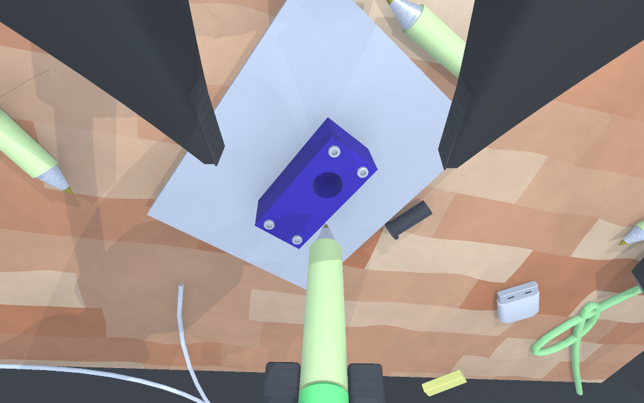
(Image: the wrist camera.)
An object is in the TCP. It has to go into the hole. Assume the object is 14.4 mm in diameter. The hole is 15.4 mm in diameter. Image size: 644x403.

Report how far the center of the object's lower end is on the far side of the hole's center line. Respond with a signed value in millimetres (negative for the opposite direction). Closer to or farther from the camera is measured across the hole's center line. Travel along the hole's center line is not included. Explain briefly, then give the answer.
Leading end at (325, 225), hole at (327, 185)
Gap along the axis ≈ 16.2 mm
Pushed straight in, it lands at (323, 206)
Its miss has a component of 19.7 px farther from the camera
Scale that way ≈ 1.6 px/mm
Offset = 19.7 / 1.6 = 12.3 mm
Answer: +12.3
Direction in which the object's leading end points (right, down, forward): [0.00, -0.57, 0.82]
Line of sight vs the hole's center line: 32°
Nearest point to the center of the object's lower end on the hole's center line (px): (331, 203)
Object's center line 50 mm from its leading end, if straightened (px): (338, 311)
